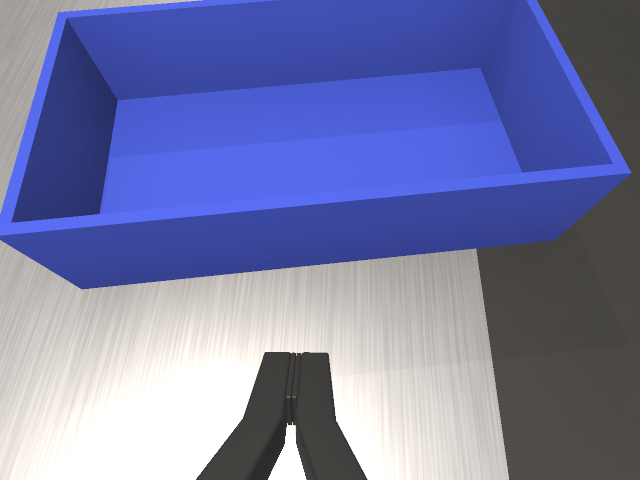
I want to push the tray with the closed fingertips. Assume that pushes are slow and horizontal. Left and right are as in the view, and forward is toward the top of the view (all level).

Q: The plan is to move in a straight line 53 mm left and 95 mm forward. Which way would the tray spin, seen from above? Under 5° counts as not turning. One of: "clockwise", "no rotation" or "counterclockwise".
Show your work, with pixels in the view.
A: The push goes from (296, 366) to (177, 136).
In the view, it goes mostly up.
The center of mass is at (309, 138).
The push's line passes left of the center of mass.
Pushing up, left of the center of mass, turns it clockwise.
Answer: clockwise
